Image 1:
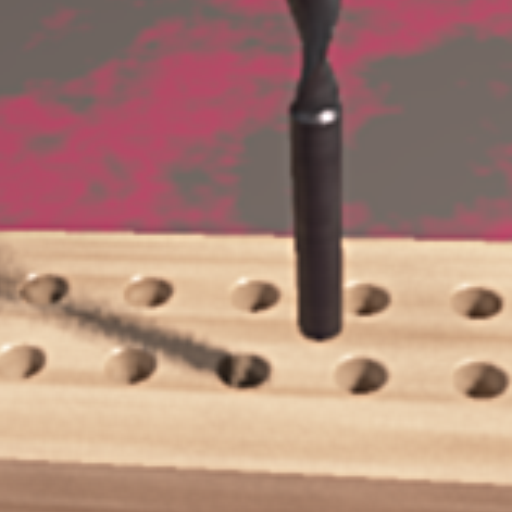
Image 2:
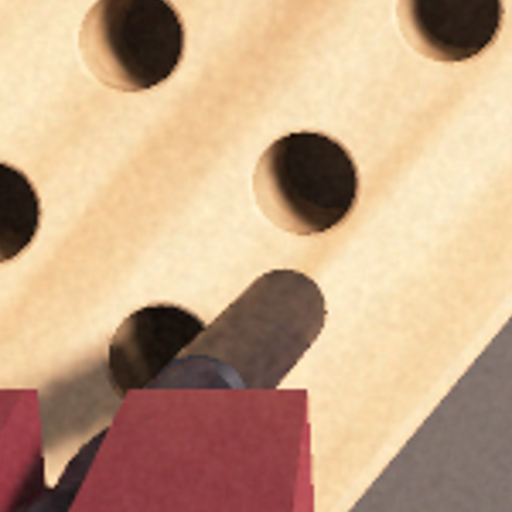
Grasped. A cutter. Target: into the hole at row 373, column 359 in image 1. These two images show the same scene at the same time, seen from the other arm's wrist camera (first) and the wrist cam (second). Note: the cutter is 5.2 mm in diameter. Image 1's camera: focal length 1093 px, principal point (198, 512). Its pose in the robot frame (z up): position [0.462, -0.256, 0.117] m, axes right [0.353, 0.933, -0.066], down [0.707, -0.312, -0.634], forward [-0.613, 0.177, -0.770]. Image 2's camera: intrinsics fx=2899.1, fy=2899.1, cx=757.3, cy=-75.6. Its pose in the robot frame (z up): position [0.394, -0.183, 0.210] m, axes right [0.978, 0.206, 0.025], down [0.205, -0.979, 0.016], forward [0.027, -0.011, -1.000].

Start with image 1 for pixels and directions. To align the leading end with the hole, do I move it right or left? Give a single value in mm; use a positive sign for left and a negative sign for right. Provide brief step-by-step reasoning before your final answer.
Leading end at (320, 329), hole at (359, 373)
Gap along the axis ≈ 10.8 mm
Pushed straight in, it lands at (318, 397)
Its miss has a component of 40.0 px left
Scale that way ≈ 8.2 px/mm
Offset = 40.0 / 8.2 = 4.9 mm
Final answer: -4.9

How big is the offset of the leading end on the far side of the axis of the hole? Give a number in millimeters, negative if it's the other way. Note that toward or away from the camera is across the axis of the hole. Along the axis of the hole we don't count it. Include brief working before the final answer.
Leading end at (320, 329), hole at (359, 373)
Gap along the axis ≈ 10.8 mm
Pushed straight in, it lands at (318, 397)
Its miss has a component of 24.7 px closer to the camera
Scale that way ≈ 5.7 px/mm
Offset = 24.7 / 5.7 = 4.3 mm
Final answer: -4.3

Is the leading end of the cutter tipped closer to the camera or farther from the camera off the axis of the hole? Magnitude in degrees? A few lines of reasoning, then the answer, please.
Leading end at (320, 329)
30 mm back along its center line: (314, 84)
If it were straight, that would be at (327, 84)
The difference has a component of 0.2 px farther from the camera
At about 5.67 px/mm, that's 0.2 / 5.67 = 0.0 mm
Its rear end leans asin(0.0 / 30) = 0° that way
Final answer: 0°

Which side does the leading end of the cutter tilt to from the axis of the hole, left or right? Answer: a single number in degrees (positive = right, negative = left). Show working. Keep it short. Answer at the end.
Leading end at (320, 329)
30 mm back along its center line: (314, 84)
If it were straight, that would be at (327, 84)
The difference has a component of 12.1 px left
At about 10.77 px/mm, that's 12.1 / 10.77 = 1.1 mm
Its rear end leans asin(1.1 / 30) = 2° that way, so its leading end points right
Final answer: 2
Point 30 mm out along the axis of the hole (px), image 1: (373, 160)
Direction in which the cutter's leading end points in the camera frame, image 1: [0.10, 0.64, 0.76]
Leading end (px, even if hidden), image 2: (285, 309)
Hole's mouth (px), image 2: (303, 184)
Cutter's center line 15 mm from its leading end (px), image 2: (241, 357)
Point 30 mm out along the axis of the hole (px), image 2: (230, 242)
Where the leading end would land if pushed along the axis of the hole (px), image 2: (308, 284)

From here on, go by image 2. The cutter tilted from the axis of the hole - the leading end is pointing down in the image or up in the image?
Up

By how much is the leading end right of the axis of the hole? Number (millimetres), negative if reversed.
0.3
